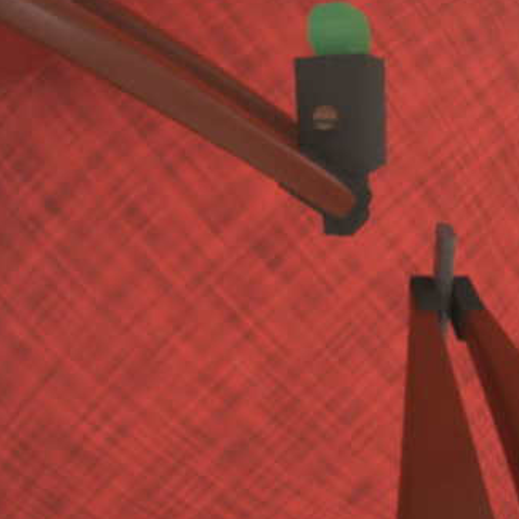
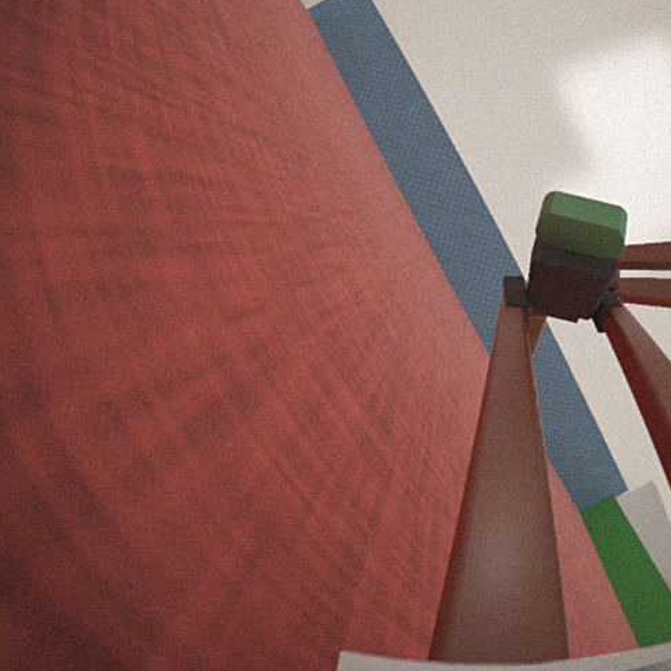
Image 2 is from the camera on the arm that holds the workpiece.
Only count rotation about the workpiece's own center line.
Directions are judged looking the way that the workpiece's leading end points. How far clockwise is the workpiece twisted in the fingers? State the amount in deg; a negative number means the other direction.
+16
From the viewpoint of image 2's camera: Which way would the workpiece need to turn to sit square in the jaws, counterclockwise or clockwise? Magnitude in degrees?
counterclockwise, 16°
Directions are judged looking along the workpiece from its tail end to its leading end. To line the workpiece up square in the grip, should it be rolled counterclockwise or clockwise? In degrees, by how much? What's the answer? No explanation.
counterclockwise, 16°
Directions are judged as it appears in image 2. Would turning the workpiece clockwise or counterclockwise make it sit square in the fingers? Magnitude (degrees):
counterclockwise, 16°
